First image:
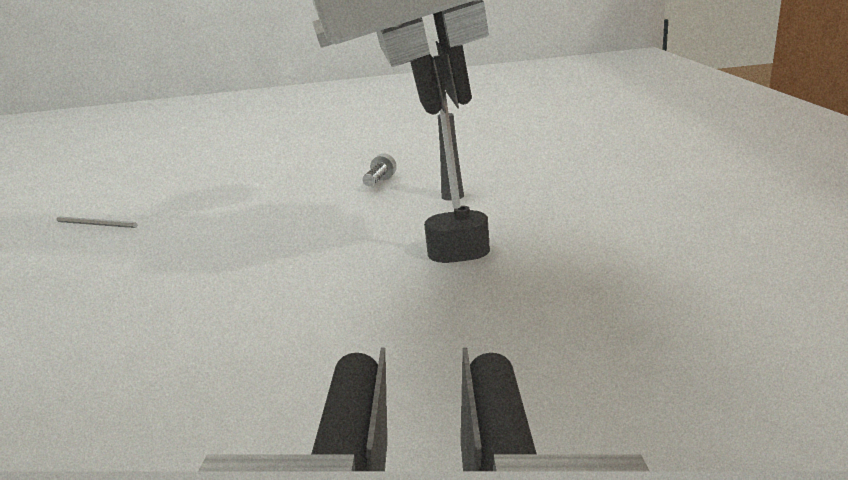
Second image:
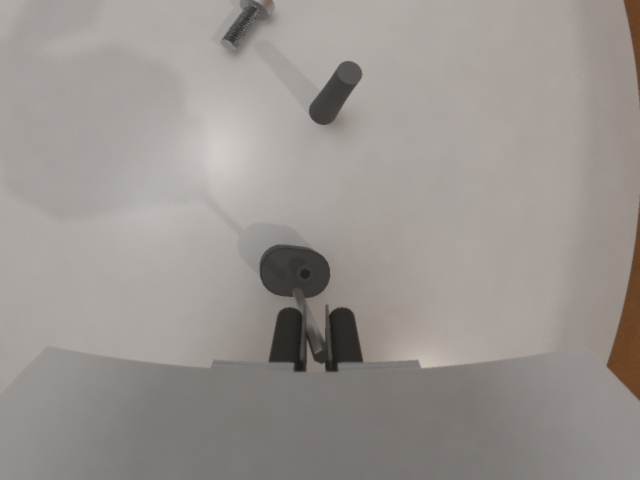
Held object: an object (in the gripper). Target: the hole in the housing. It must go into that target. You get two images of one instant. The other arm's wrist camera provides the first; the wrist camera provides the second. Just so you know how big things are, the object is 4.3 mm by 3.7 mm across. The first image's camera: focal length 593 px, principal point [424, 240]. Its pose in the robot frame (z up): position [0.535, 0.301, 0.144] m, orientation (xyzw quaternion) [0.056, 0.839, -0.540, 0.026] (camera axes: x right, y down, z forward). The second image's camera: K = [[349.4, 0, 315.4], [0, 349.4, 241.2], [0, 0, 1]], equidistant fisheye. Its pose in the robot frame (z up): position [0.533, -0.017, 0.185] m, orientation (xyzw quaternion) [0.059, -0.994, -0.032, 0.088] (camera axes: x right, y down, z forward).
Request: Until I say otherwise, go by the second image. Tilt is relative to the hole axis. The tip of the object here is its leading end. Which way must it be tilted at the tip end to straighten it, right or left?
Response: left

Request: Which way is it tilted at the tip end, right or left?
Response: right

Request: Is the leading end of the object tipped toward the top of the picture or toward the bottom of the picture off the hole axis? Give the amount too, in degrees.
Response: 0°

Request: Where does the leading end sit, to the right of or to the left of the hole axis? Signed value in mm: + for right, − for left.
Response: -4.3

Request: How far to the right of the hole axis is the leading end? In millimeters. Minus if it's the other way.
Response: -4.3

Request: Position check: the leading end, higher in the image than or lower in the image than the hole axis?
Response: Lower

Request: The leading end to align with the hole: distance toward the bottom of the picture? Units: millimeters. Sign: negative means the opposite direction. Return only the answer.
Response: -7.6
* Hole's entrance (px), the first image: [461, 208]
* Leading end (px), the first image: [456, 207]
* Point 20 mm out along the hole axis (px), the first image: [458, 173]
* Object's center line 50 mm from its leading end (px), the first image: [444, 112]
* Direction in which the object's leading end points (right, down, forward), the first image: [0.14, 0.90, 0.41]
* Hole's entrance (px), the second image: [305, 273]
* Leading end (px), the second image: [297, 291]
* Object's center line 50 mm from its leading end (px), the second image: [309, 324]
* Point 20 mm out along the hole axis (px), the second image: [311, 281]
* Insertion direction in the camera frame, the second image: [-0.17, -0.07, 0.98]
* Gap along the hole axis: 4.2 mm
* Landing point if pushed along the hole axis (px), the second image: [296, 289]
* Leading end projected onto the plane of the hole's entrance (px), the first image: [457, 214]
